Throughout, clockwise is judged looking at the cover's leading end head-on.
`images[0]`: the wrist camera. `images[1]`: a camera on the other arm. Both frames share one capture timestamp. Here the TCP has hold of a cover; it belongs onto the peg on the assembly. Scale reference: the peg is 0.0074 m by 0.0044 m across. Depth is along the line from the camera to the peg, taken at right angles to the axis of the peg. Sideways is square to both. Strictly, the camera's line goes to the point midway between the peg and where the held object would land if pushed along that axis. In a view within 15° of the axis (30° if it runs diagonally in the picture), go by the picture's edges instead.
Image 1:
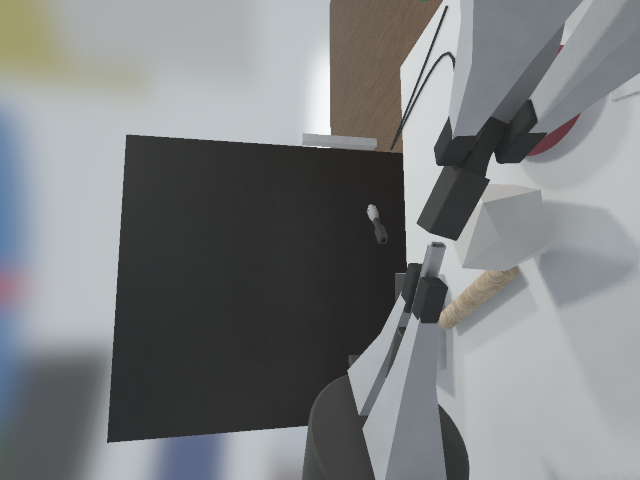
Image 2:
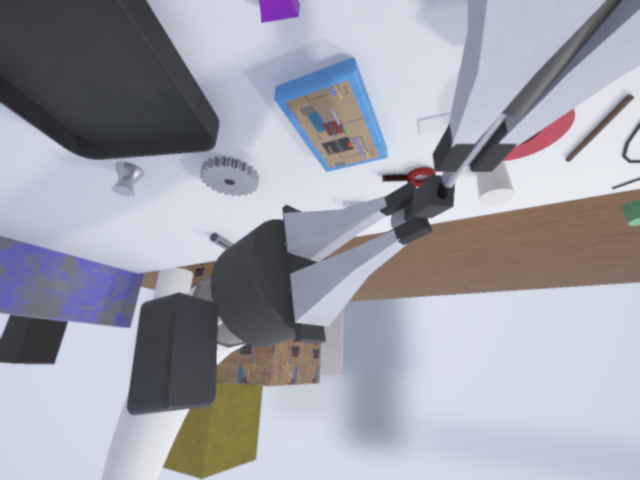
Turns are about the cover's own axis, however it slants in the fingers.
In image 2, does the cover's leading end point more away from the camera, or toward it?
toward
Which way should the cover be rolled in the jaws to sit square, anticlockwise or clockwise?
anticlockwise
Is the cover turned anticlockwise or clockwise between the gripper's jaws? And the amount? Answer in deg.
clockwise, 14.6°
